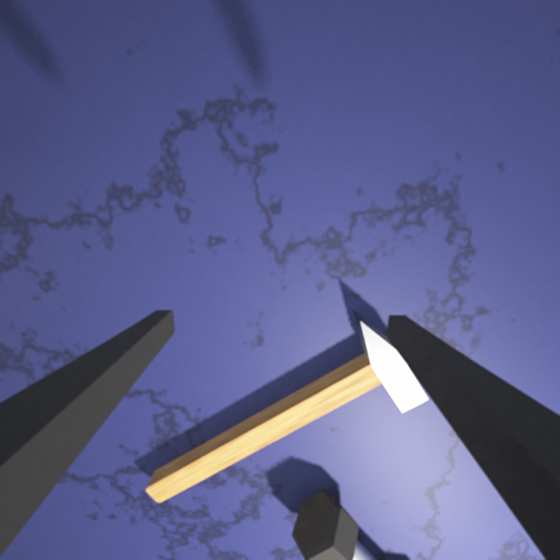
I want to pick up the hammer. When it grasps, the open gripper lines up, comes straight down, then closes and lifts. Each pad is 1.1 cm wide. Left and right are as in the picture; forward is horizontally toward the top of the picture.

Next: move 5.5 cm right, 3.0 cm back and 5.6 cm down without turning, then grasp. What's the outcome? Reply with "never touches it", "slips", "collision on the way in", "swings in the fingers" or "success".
never touches it

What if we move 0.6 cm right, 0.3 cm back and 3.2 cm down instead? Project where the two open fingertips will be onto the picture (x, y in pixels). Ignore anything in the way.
(207, 302) and (377, 306)

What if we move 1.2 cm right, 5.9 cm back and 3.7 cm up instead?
(184, 510) and (438, 517)

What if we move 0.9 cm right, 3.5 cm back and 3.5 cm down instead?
(216, 352) and (374, 355)

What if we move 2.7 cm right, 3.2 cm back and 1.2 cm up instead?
(235, 402) and (453, 407)

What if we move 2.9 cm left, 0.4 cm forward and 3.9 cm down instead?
(148, 285) and (312, 288)

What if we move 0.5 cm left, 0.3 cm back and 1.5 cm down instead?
(175, 313) and (364, 317)

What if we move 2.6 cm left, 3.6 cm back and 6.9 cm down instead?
(178, 328) and (309, 331)

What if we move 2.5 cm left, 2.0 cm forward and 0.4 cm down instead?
(115, 273) and (331, 277)
